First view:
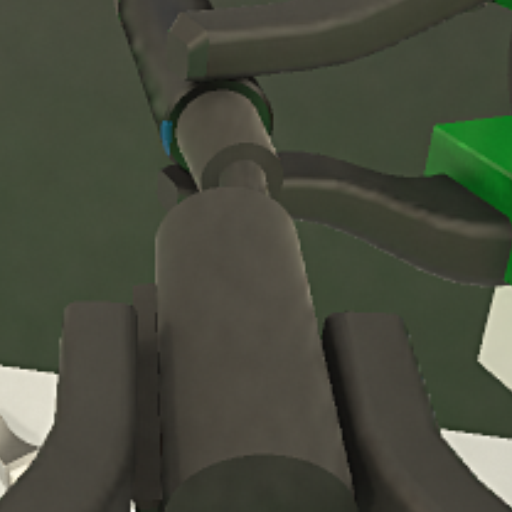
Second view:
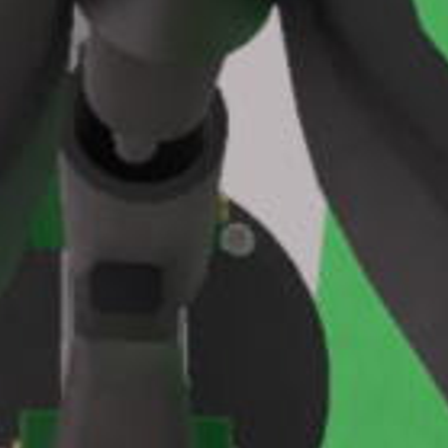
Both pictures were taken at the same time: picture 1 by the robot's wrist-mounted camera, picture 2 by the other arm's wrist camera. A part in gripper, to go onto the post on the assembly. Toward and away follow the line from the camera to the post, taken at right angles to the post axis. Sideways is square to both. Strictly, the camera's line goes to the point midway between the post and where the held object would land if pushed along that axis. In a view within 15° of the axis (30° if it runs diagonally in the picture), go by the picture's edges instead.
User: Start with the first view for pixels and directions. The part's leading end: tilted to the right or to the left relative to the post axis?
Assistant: right

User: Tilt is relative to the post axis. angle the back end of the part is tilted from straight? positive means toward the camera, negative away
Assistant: -2.1°
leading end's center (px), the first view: [225, 246]
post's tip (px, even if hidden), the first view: [260, 221]
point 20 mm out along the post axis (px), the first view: [301, 311]
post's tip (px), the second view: [135, 144]
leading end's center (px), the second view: [141, 117]
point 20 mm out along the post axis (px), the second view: [115, 235]
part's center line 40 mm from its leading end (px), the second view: [137, 245]
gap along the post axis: 3.9 mm
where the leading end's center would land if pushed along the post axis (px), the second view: [145, 97]
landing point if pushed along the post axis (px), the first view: [219, 230]

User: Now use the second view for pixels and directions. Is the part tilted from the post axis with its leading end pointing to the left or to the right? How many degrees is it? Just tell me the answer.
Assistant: left, 3.8°

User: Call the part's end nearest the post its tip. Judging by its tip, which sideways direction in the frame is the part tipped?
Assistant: Left

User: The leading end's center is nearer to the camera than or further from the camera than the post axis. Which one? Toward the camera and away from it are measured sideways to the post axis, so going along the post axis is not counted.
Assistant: further
